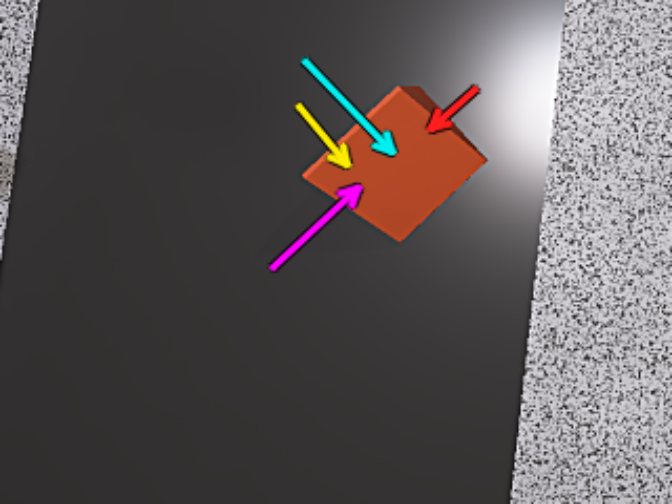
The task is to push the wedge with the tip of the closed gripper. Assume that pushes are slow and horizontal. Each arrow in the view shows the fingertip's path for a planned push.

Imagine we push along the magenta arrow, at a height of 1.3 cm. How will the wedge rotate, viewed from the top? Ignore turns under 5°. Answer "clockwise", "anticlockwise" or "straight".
straight
